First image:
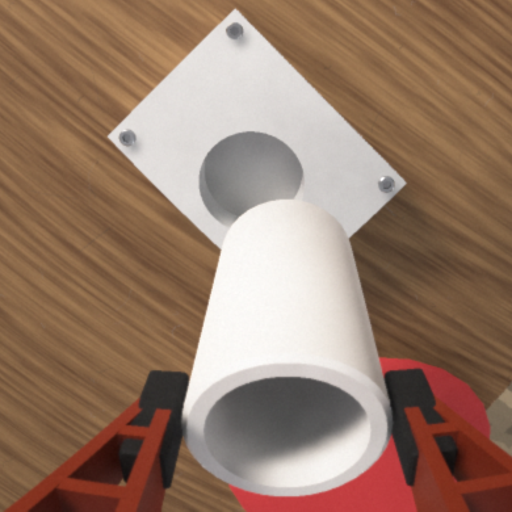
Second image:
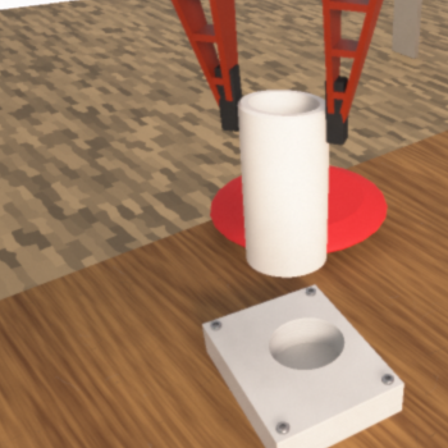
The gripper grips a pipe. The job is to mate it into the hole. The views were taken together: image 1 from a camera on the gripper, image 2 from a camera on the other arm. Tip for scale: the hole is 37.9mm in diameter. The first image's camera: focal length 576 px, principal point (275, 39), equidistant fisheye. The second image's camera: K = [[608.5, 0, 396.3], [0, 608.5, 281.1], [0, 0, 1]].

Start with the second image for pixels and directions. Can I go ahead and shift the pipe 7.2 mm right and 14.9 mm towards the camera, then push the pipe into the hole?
Not yet. Swing the pipe's tail end 3° left and 4° towards the camera, pivoting on its tip. Then make that move, and push it straight in.
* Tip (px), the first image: (286, 259)
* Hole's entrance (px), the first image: (251, 183)
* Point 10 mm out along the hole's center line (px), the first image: (250, 190)
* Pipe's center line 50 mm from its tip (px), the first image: (287, 362)
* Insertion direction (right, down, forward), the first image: [0.00, 0.00, 1.00]
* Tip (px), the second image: (286, 255)
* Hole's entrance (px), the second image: (306, 342)
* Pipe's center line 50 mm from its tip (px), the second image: (285, 156)
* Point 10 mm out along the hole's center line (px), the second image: (306, 328)
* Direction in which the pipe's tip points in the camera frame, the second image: [-0.08, 0.84, 0.54]
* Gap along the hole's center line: 43.5 mm
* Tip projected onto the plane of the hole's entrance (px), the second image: (291, 324)
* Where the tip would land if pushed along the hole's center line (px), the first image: (284, 214)
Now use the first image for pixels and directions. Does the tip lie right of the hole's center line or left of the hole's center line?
Right
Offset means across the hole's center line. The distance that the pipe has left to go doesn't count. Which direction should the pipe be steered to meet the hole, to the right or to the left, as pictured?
It should be steered to the left.
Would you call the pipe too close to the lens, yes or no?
No
